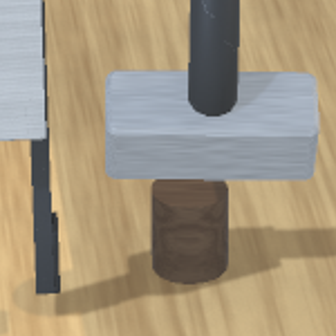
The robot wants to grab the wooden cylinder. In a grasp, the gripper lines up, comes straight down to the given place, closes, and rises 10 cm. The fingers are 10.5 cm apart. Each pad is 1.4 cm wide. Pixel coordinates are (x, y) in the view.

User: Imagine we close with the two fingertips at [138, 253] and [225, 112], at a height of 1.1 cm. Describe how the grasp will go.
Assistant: A finger catches its edge, and pushes it aside.
